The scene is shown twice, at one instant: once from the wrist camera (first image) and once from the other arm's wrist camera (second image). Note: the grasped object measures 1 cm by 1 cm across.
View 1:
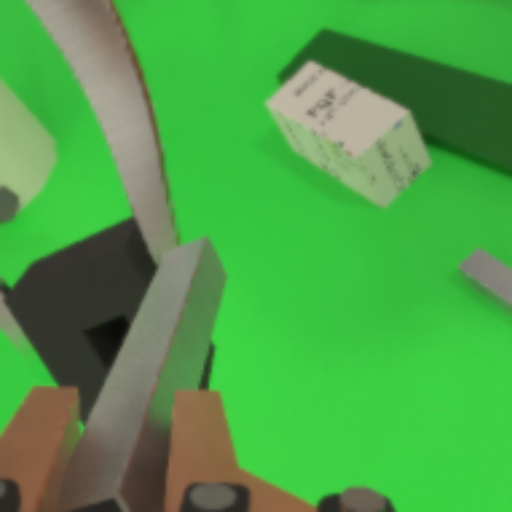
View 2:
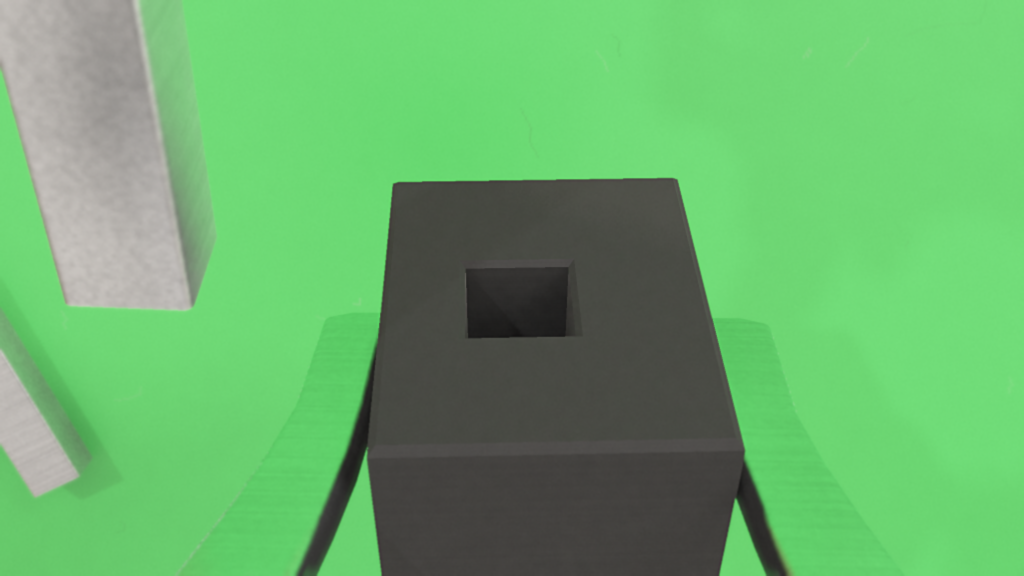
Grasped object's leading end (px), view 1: (196, 265)
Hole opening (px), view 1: (114, 342)
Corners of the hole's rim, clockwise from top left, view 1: (83, 332), (123, 315), (145, 353), (106, 369)
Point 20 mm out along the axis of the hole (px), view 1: (97, 385)
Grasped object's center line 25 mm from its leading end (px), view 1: (176, 321)
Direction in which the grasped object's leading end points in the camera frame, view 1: [0.12, -0.47, 0.88]
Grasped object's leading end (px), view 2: (143, 267)
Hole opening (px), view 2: (518, 296)
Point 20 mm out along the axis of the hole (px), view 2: (520, 127)
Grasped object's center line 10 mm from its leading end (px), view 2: (122, 163)
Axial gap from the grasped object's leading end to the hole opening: 17 mm
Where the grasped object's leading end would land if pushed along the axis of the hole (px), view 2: (183, 409)
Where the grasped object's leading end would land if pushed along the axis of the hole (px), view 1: (203, 237)

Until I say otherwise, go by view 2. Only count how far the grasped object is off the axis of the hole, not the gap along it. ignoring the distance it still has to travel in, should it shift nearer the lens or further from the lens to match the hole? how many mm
further from the lens, 10 mm

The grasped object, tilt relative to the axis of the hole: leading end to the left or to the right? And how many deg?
3° left

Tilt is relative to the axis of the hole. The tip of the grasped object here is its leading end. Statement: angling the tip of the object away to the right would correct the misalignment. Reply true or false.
true

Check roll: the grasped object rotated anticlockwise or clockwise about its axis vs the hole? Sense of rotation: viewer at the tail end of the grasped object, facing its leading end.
Clockwise

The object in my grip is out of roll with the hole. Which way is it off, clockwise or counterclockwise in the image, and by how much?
Clockwise, by 2°.

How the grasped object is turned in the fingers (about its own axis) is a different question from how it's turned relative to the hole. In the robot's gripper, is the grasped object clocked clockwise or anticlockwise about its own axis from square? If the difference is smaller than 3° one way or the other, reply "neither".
Anticlockwise
